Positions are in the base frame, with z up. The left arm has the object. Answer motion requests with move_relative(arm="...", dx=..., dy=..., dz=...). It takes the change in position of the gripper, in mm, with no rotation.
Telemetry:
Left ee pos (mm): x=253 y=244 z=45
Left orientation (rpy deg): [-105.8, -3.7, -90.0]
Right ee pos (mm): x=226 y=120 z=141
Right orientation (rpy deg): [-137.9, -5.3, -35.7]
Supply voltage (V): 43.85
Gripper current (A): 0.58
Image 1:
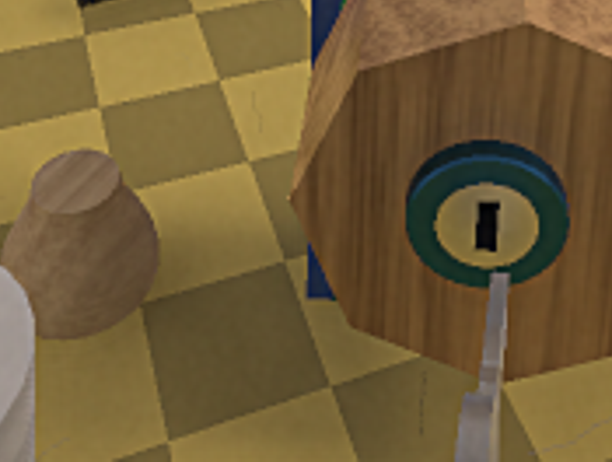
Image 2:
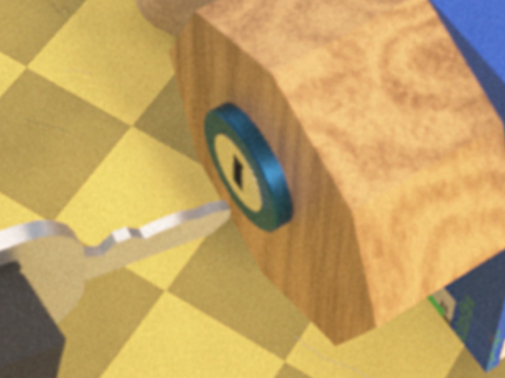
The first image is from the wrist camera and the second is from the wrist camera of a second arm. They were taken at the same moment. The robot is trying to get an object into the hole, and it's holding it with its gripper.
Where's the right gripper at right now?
x=226 y=120 z=141

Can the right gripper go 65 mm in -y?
move_relative(arm="right", dx=0, dy=-65, dz=0)
